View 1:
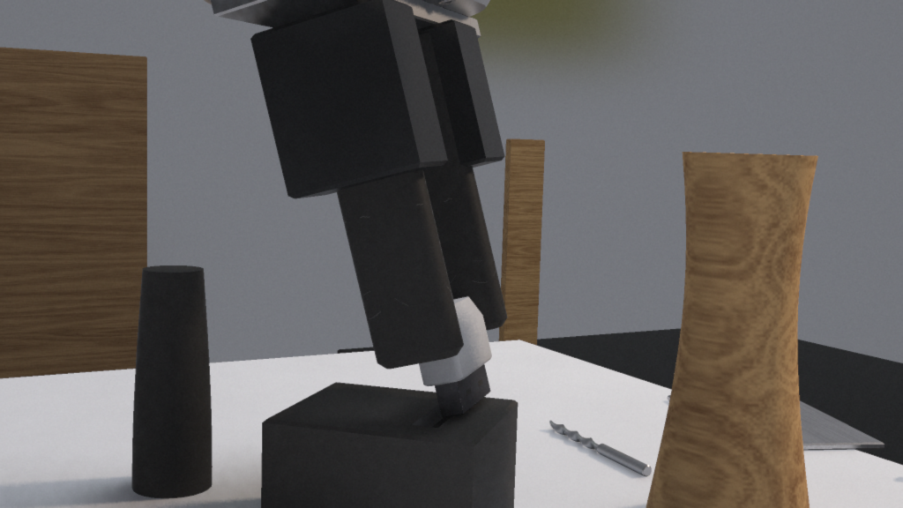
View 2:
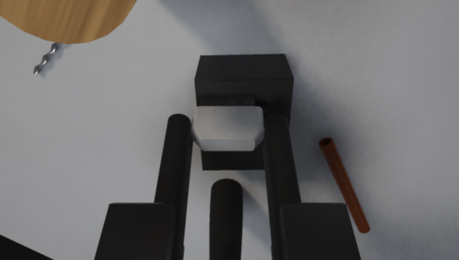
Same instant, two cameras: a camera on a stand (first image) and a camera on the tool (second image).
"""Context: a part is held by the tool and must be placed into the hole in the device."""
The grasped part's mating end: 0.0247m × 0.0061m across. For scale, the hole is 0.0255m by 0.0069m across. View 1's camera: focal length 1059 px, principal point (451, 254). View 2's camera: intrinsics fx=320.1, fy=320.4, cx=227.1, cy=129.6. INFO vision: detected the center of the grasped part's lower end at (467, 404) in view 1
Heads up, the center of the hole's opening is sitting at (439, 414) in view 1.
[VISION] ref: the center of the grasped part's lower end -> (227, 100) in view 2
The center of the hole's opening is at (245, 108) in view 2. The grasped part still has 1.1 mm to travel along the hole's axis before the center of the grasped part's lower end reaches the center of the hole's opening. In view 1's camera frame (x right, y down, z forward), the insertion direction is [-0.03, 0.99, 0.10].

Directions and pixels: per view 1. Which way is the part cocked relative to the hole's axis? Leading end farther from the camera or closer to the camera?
Closer
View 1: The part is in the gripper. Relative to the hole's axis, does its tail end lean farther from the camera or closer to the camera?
Farther
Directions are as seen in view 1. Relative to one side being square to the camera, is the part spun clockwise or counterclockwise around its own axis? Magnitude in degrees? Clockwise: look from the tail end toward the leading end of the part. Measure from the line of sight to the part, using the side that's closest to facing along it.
20.0° clockwise
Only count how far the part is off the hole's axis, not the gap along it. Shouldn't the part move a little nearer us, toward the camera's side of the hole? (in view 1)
Yes
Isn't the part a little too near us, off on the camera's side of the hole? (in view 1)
No
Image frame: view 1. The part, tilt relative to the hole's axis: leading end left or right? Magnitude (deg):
15.0° right
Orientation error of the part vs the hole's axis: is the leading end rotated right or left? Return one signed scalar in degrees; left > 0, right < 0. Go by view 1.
-15.0
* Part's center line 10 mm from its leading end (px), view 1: (458, 367)
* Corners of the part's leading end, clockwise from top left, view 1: (441, 418), (470, 395), (491, 391), (464, 414)
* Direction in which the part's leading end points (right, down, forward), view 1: [0.23, 0.97, 0.03]
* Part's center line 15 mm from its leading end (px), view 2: (227, 124)
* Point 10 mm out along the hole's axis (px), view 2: (246, 119)
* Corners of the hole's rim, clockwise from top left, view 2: (218, 102), (272, 101), (271, 114), (219, 115)
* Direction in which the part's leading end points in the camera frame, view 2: [0.00, -0.75, 0.67]
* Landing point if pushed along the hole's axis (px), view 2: (227, 99)
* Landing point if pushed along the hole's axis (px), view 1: (467, 408)
